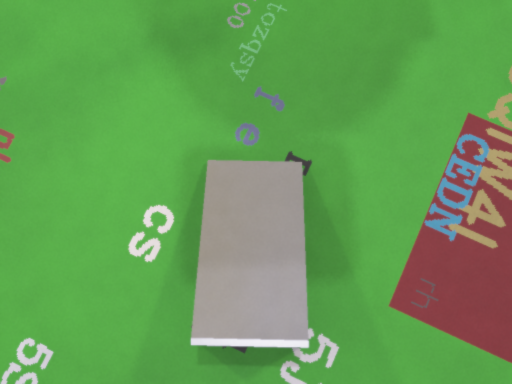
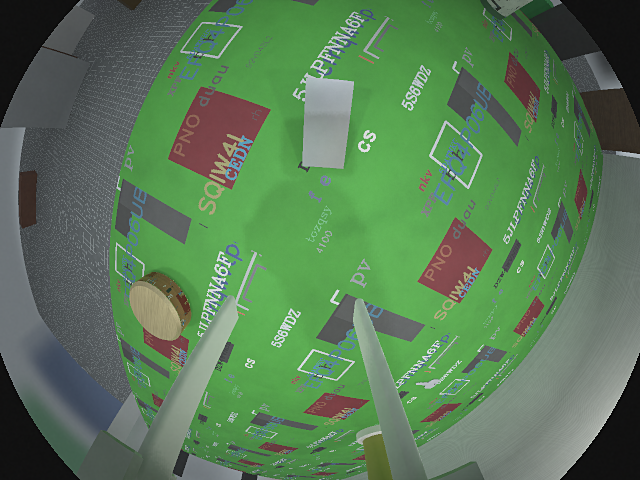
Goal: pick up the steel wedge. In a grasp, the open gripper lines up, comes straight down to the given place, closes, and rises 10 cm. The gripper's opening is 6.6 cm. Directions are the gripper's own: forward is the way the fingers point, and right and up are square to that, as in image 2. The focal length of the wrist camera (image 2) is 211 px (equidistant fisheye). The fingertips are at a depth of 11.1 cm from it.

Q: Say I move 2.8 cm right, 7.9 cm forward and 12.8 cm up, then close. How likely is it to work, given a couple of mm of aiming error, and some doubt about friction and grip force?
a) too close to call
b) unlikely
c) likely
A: c

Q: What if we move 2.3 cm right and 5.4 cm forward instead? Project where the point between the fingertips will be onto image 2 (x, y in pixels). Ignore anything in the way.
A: (329, 271)

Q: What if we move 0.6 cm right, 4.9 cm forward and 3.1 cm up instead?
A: (306, 233)

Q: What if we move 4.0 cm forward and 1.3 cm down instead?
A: (299, 293)

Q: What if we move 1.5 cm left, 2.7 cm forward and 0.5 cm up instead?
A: (274, 280)
